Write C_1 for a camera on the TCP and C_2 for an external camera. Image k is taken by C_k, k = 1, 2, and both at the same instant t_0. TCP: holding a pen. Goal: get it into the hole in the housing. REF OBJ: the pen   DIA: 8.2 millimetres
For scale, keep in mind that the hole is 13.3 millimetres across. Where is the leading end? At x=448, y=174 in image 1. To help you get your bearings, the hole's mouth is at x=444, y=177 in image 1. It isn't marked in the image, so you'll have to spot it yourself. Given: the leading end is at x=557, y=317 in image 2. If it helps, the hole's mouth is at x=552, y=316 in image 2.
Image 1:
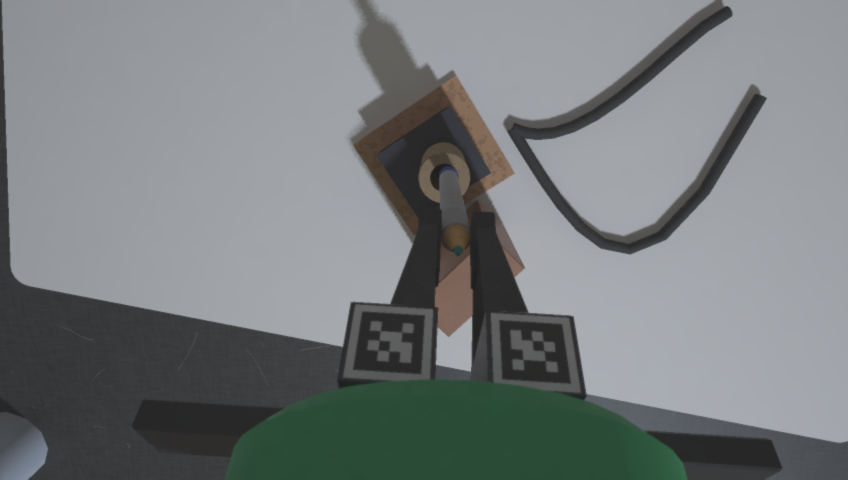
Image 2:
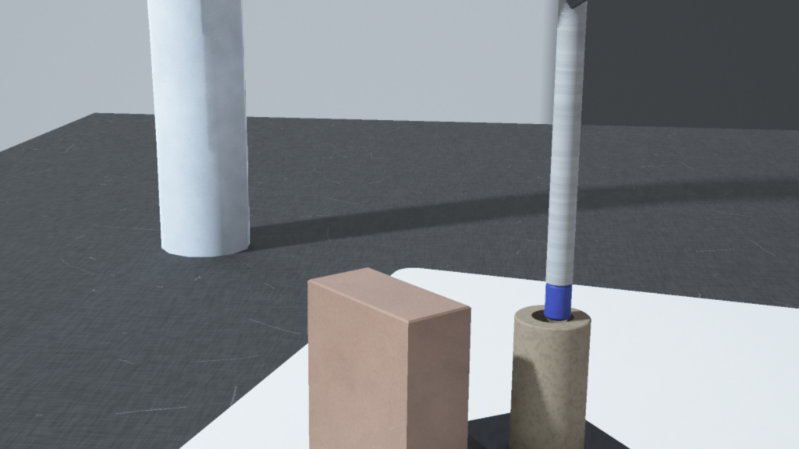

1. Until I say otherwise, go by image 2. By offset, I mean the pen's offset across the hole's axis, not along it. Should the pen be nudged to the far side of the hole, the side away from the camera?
Yes
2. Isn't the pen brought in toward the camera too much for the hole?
Yes
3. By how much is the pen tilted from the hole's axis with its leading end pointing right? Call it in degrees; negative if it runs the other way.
0
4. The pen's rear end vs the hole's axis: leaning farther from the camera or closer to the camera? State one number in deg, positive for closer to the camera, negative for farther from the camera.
0
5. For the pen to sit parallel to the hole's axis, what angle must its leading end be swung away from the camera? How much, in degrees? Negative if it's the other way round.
0
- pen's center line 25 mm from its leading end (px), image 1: x=449, y=184
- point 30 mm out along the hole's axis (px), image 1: x=445, y=190
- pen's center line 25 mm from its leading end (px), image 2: x=561, y=240
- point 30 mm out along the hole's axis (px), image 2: x=557, y=223
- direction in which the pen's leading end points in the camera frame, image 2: [-0.01, 0.97, 0.24]
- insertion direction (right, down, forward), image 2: [-0.01, 0.97, 0.24]
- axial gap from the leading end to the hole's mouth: 0.2 mm
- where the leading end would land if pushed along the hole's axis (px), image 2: x=557, y=318
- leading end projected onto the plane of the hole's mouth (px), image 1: x=448, y=174
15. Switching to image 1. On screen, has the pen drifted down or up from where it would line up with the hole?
Up
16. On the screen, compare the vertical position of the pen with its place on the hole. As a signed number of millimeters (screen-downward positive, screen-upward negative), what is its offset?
-1.4 mm
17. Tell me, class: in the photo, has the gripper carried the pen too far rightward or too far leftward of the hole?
It has carried it too far rightward.
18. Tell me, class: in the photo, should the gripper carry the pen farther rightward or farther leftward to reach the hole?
It should carry it farther leftward.
